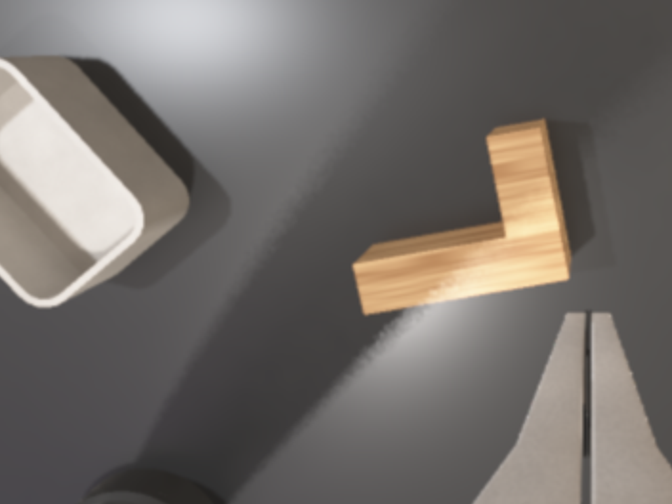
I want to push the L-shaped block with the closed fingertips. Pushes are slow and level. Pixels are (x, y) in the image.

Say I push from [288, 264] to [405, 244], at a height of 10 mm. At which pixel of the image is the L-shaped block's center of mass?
[486, 233]

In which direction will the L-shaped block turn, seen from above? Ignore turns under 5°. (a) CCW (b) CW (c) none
c
